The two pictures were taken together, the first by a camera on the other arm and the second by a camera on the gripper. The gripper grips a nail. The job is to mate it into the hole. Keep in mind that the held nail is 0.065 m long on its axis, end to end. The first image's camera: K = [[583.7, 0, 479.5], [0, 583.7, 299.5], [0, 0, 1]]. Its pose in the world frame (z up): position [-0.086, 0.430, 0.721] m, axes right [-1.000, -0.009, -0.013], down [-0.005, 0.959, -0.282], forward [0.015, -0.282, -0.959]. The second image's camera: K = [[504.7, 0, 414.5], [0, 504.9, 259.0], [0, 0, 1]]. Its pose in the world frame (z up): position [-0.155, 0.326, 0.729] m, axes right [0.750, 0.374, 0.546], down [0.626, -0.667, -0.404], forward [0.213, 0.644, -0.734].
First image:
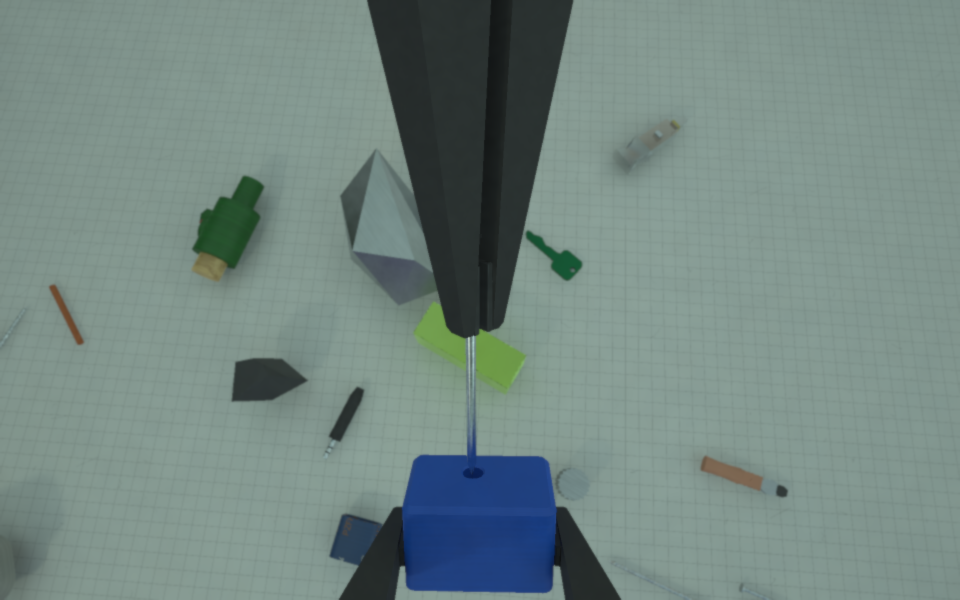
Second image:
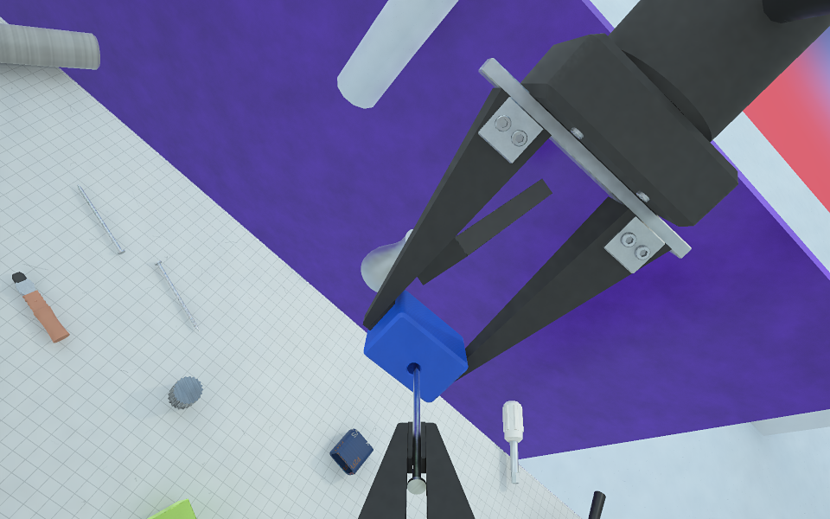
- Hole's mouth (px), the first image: (473, 471)
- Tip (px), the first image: (471, 474)
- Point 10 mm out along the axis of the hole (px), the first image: (472, 438)
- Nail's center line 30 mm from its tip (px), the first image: (470, 371)
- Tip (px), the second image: (416, 367)
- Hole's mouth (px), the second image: (413, 369)
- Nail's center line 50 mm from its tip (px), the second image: (416, 451)
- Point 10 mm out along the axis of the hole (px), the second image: (413, 382)
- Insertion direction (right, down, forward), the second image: [0.00, -0.33, 0.94]
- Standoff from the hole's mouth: 0 mm
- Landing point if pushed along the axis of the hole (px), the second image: (416, 367)
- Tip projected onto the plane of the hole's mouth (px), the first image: (471, 474)
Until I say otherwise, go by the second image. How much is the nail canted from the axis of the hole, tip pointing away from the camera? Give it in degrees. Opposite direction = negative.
0
